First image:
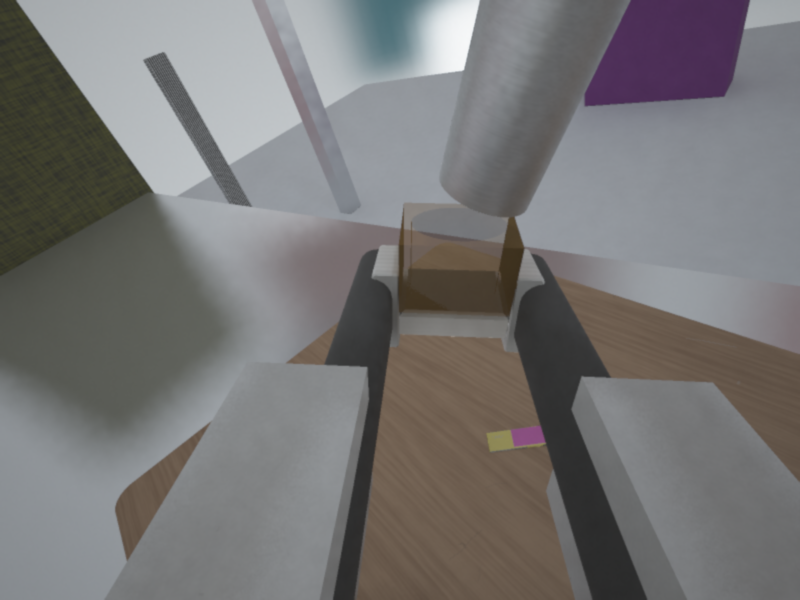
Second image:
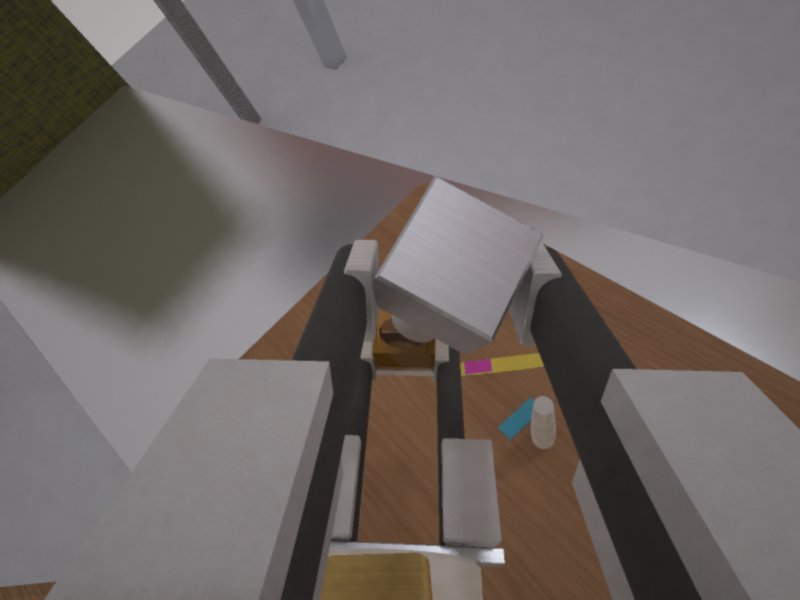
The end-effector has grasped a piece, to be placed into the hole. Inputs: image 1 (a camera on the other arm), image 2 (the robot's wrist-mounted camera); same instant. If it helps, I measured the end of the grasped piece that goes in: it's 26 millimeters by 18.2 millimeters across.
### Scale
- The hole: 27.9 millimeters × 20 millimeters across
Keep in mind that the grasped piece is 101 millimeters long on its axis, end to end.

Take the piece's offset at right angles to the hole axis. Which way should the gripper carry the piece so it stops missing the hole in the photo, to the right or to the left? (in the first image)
It should carry it to the left.
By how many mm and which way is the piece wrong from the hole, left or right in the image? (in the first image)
6 mm right
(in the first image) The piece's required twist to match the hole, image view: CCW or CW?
CCW
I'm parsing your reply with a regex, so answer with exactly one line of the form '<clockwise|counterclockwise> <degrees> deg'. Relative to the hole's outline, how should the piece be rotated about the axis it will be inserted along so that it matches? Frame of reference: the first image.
counterclockwise 26 deg
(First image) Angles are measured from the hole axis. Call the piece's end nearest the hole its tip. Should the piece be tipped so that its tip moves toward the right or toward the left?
Its tip should move toward the right.
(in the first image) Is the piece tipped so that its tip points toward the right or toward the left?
Its tip points toward the left.
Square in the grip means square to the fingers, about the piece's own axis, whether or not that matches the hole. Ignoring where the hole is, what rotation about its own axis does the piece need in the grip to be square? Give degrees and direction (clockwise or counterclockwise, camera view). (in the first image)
27° counterclockwise
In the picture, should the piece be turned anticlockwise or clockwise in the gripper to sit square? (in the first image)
anticlockwise
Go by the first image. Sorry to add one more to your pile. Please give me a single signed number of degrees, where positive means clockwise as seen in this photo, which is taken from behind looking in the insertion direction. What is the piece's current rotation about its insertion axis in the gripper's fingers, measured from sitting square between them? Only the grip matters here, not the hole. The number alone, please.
27
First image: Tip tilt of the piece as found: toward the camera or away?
As found, the tip is tilted 15° away from the camera.
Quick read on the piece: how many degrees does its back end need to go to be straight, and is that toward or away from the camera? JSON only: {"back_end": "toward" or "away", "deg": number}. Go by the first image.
{"back_end": "away", "deg": 15}
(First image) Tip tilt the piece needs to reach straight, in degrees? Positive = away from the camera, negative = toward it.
-15°
